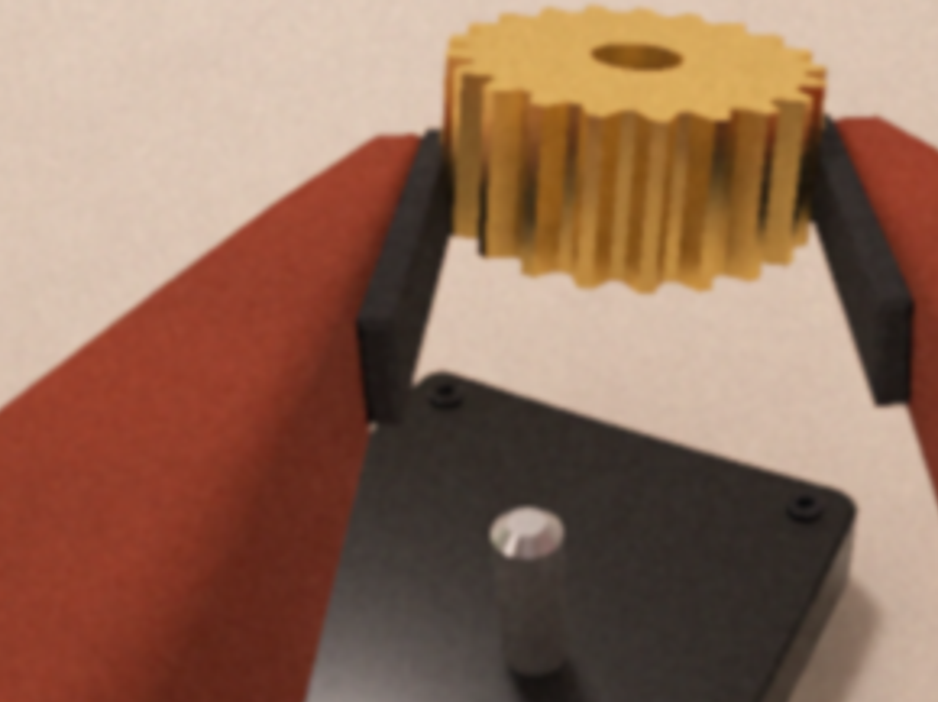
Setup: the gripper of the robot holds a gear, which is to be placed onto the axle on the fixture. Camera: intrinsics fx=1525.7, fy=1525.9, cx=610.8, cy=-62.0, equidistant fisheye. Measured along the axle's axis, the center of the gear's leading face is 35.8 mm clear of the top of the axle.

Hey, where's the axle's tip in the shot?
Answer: (526, 522)

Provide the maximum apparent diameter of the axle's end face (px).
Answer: 39

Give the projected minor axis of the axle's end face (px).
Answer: 27

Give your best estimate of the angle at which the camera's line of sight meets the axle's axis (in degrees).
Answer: 45

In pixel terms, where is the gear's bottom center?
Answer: (625, 213)

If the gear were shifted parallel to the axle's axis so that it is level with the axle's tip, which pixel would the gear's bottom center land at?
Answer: (626, 540)

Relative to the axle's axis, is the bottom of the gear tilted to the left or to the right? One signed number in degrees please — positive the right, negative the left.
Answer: -5

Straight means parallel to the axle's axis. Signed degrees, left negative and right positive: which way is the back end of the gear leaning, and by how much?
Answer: +5°

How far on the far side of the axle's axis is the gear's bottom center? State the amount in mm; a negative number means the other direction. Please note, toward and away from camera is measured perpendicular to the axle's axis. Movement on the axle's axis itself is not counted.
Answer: -2.7

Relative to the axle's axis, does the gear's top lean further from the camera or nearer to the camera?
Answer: further

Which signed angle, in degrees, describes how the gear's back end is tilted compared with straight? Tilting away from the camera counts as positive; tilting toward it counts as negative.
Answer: +11°

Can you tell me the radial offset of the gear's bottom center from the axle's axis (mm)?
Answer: 9.3
